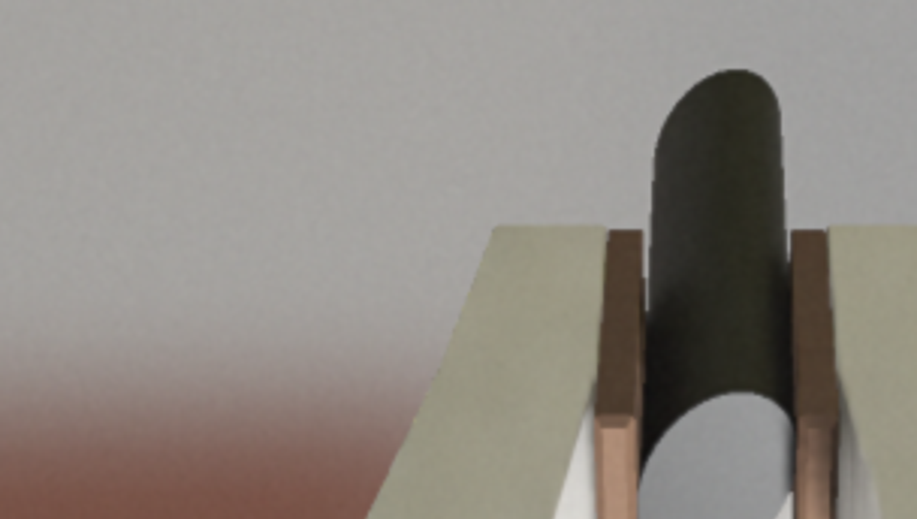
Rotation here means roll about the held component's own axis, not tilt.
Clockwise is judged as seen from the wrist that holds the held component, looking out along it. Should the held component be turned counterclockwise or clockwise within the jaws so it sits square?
counterclockwise
